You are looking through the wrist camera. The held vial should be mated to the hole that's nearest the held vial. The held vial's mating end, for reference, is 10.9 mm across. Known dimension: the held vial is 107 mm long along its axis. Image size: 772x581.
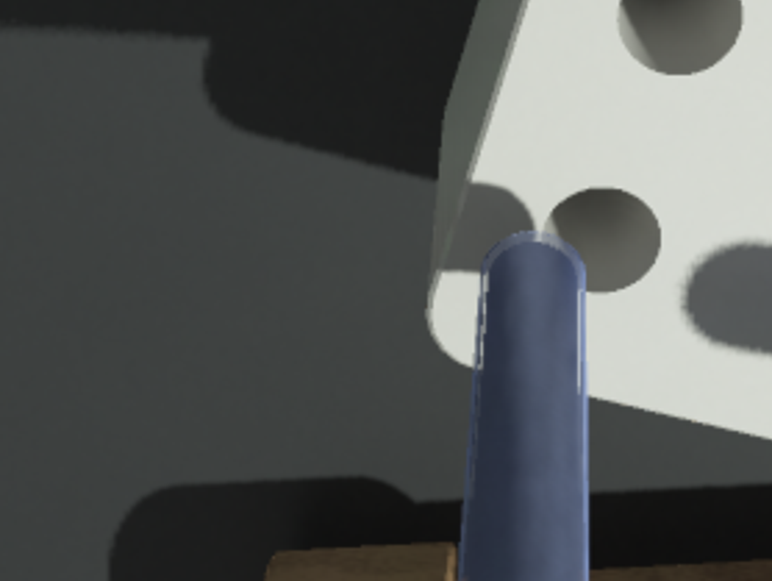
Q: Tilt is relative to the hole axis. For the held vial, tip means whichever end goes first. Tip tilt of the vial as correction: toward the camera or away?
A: As correction, the tip should be tilted 5.6° away from the camera.
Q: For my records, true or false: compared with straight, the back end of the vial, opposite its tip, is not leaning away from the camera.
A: False
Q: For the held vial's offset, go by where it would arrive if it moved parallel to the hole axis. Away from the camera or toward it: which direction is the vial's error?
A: Toward the camera.
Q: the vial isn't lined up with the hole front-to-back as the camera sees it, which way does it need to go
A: back, away from the camera
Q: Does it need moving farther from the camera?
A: Yes.
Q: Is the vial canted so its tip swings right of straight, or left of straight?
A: Right
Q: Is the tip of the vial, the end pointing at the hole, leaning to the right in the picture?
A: Yes
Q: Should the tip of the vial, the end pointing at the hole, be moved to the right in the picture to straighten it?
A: No
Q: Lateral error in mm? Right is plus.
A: -7 mm
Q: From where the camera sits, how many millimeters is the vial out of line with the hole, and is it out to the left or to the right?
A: 7 mm, to the left
